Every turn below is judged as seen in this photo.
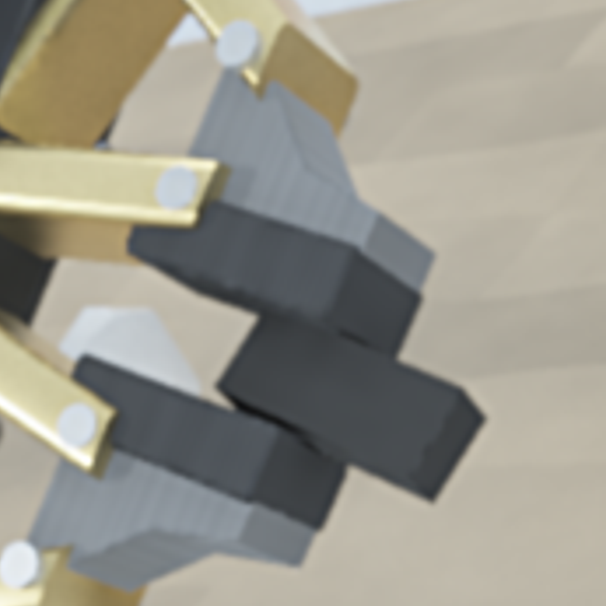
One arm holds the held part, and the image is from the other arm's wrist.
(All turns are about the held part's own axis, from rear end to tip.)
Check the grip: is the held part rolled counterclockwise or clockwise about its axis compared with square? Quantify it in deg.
clockwise, 11.6 degrees

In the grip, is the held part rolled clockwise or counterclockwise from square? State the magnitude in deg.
clockwise, 11.6 degrees
